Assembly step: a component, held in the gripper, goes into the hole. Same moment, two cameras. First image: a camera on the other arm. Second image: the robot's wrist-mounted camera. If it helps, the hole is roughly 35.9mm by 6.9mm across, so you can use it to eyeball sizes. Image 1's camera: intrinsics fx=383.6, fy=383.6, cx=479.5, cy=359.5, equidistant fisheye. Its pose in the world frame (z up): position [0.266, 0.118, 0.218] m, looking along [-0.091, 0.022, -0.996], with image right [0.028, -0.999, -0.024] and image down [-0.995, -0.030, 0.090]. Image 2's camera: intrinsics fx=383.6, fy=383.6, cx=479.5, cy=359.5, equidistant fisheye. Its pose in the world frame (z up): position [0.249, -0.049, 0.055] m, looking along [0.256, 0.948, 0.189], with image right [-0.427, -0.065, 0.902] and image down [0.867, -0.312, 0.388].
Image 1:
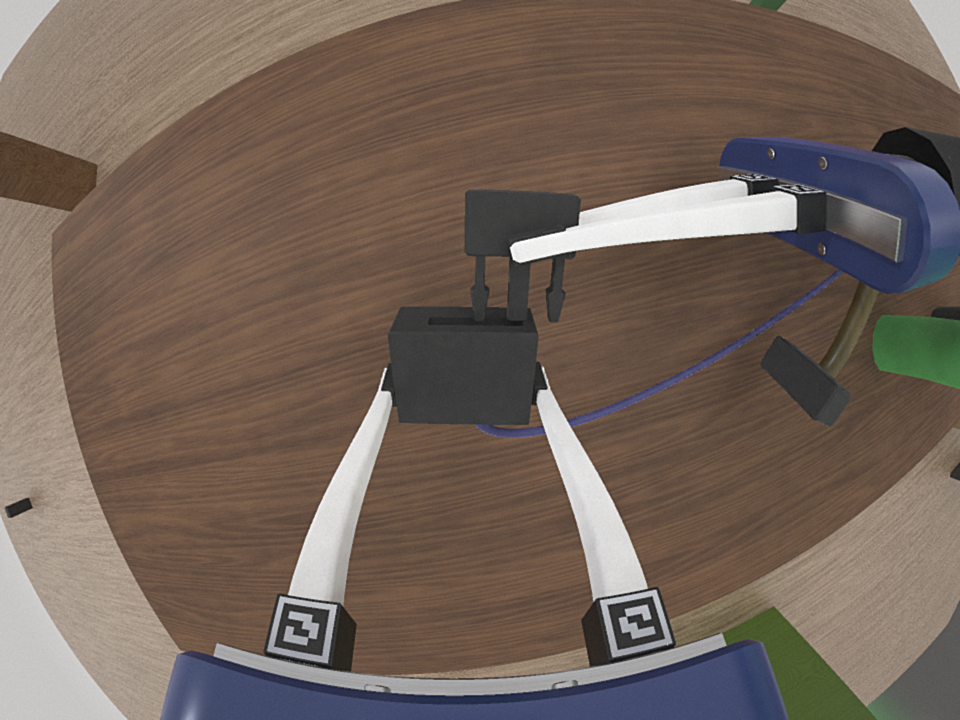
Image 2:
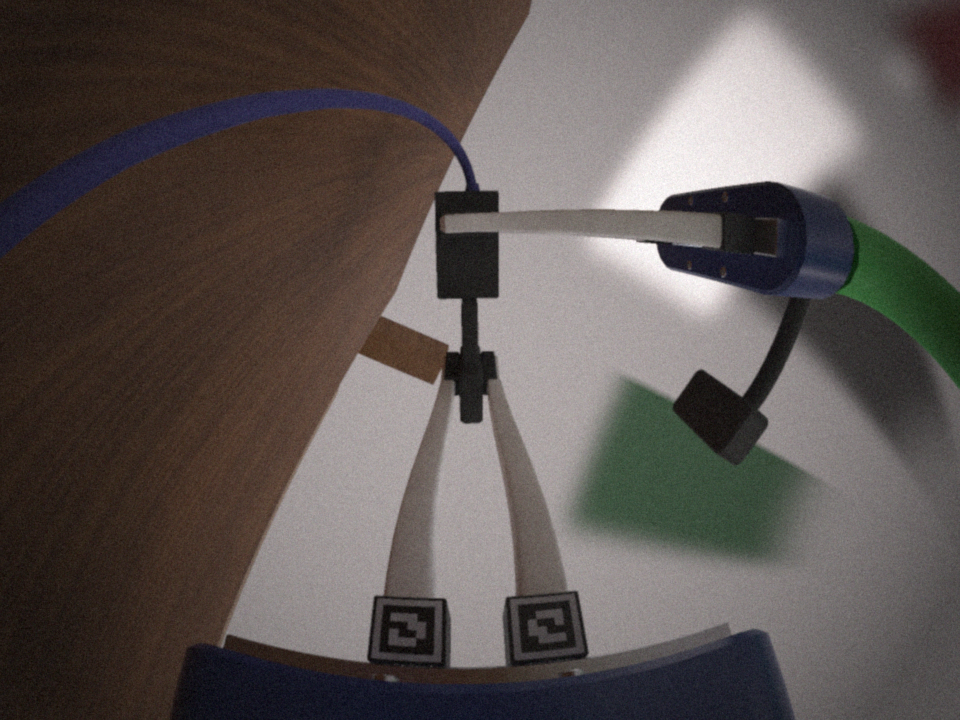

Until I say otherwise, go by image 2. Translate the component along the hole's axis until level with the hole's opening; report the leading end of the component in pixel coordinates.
(469, 296)
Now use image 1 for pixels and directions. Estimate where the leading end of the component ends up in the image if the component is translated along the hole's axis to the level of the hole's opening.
(516, 319)
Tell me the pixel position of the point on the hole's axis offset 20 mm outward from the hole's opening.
(476, 270)
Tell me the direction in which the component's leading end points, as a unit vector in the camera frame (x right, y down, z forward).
[-0.01, 0.86, 0.52]
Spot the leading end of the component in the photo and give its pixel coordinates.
(516, 318)
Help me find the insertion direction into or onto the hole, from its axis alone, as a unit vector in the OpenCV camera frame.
[-0.01, 0.86, 0.52]
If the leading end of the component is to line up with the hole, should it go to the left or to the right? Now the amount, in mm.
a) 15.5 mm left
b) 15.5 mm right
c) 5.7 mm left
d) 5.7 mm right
a
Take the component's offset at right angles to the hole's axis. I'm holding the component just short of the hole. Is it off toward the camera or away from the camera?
It's off away from the camera.
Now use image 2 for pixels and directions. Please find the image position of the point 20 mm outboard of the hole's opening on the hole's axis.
(474, 333)
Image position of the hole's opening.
(473, 291)
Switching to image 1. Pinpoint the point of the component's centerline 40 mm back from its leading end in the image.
(522, 214)
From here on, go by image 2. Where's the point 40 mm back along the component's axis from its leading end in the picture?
(470, 388)
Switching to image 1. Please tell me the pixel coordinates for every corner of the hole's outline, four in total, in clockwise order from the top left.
(429, 317), (521, 318), (523, 326), (427, 324)
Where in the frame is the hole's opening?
(475, 321)
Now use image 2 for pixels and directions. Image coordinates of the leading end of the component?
(469, 298)
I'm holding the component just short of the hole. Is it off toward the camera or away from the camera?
It's off toward the camera.
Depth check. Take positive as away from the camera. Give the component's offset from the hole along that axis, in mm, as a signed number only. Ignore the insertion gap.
-15.7
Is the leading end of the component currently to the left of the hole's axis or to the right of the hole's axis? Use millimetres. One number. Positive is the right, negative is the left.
-1.9
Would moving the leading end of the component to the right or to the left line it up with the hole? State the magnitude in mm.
right, 1.9 mm
